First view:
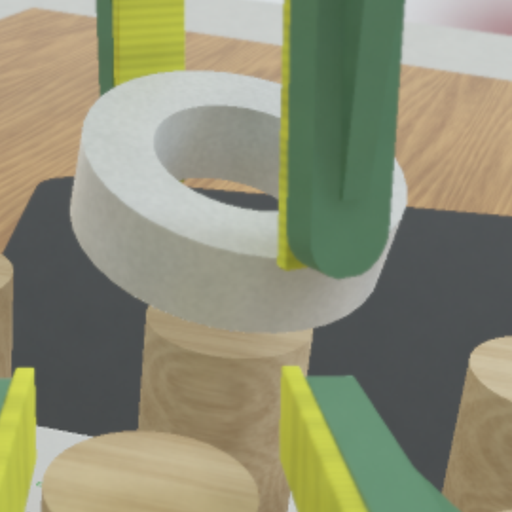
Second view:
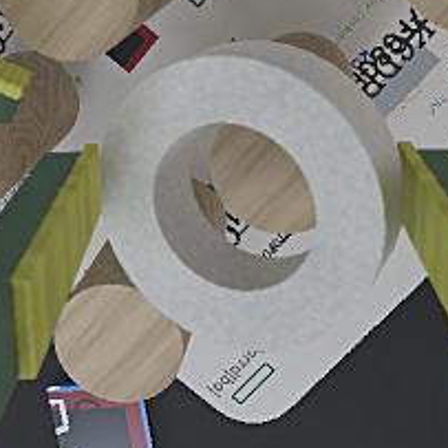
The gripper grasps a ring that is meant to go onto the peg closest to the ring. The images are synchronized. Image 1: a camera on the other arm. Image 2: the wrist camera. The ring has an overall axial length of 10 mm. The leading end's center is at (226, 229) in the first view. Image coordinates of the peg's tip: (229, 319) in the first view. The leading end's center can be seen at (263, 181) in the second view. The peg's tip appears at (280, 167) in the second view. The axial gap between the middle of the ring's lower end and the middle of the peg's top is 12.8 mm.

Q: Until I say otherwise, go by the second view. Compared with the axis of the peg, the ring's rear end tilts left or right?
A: Left

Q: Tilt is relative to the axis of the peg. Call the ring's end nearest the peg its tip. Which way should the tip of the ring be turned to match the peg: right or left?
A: Left

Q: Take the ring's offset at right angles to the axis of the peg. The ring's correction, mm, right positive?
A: 1.8 mm

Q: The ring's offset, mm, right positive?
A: -1.8 mm

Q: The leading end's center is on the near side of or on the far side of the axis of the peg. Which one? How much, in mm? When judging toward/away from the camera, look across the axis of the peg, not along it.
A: Near side, 2.2 mm

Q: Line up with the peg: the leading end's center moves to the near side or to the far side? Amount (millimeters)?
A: Far side, 2.2 mm
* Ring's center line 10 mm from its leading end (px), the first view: (244, 159)
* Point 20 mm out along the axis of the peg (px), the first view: (245, 166)
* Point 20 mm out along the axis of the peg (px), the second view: (268, 221)
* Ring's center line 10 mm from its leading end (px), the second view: (233, 207)
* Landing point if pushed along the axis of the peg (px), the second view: (272, 150)
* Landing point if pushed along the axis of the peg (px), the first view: (216, 326)

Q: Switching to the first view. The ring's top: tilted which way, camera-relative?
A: Toward the camera.

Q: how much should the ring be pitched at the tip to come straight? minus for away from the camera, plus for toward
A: +14°
